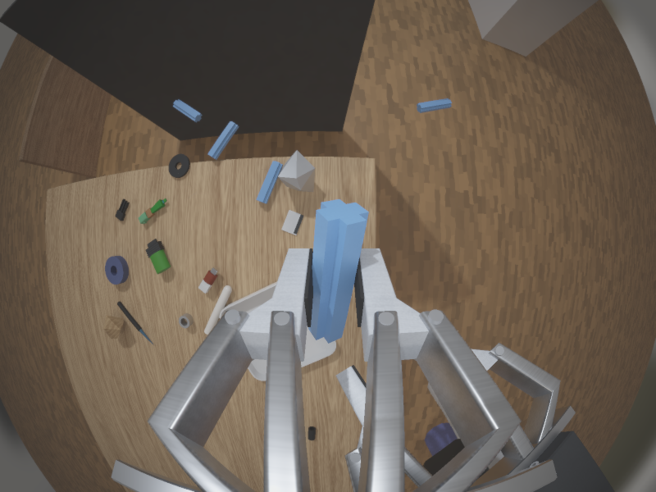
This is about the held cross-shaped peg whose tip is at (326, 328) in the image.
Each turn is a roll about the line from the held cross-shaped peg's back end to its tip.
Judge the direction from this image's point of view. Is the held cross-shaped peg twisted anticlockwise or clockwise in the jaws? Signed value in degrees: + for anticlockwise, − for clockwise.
32
